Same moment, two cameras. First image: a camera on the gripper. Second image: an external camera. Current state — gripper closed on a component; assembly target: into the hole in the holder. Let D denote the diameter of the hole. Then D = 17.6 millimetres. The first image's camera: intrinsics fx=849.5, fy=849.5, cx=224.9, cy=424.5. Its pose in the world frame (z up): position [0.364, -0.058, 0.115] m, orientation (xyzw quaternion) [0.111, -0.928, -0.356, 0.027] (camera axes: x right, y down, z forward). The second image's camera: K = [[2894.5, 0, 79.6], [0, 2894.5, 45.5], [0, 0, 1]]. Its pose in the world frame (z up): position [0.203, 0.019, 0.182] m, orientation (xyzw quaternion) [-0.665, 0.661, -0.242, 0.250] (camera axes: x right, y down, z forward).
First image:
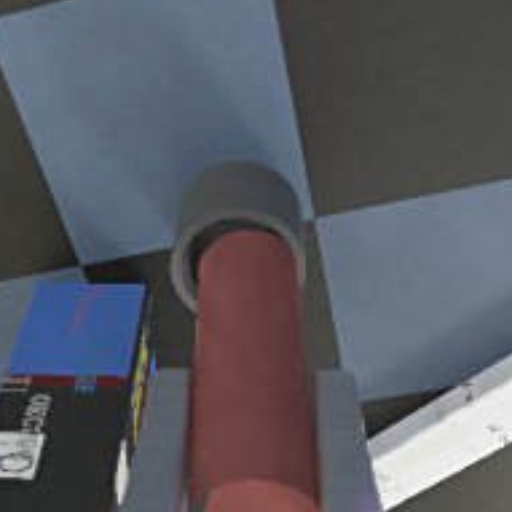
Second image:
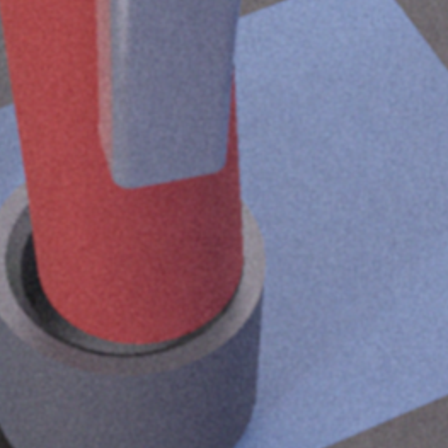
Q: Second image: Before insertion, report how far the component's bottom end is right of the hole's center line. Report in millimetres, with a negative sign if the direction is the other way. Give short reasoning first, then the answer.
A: Leading end at (140, 256), hole at (124, 258)
Gap along the axis ≈ 2.4 mm
Pushed straight in, it lands at (140, 273)
Its miss has a component of 16.3 px right
Scale that way ≈ 11.95 px/mm
Offset = 16.3 / 11.95 = 1.4 mm
Answer: 1.4

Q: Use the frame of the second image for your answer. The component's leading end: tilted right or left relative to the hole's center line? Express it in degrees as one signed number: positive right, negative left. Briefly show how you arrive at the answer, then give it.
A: Leading end at (140, 256)
10 mm back along its center line: (133, 186)
If it were straight, that would be at (141, 182)
The difference has a component of 7.9 px left
At about 12.47 px/mm, that's 7.9 / 12.47 = 0.6 mm
Its tail end leans asin(0.6 / 10) = 3° that way, so its leading end points right
Answer: 3

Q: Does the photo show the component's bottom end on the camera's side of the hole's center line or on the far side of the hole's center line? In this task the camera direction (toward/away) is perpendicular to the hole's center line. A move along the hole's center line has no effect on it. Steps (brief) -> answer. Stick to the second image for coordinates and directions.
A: The second image: leading end at (140, 256), hole at (124, 258)
The first image: leading end at (248, 272), hole at (238, 270)
Let g be the gap along the axis, d the offset away from the second image's camera, and s the offset to the right in the second image
s ≈ 1.4 mm
In the second image it looks 0.2 mm out along the axis: 0.59 g + 0.8 d = 0.2
In the first image it looks 1.8 mm across the axis (right is positive): -0.98 d + 0.22 s = 1.8
Solving: g = 2.4 mm, d = -1.5 mm
Answer: camera's side

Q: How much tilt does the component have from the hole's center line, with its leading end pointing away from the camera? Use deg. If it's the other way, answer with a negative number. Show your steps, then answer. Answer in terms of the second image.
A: If it were straight, the component would be seen about 37° from end-on
It's seen about 35° from end-on
Its tail end leans 37 - 35 = 2° towards the camera, so its leading end points away from the camera
Answer: 2

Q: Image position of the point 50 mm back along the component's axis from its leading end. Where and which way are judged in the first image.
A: (252, 499)

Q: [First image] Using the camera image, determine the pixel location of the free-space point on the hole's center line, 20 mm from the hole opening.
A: (235, 337)

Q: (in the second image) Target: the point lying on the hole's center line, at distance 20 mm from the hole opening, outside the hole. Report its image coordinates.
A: (125, 106)

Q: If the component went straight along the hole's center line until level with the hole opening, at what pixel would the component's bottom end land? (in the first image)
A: (248, 265)

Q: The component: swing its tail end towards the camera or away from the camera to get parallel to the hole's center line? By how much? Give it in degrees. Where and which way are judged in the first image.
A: towards, 4 degrees

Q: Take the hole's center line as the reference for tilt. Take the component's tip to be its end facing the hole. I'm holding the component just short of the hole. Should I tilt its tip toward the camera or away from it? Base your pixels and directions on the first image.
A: Away from the camera.
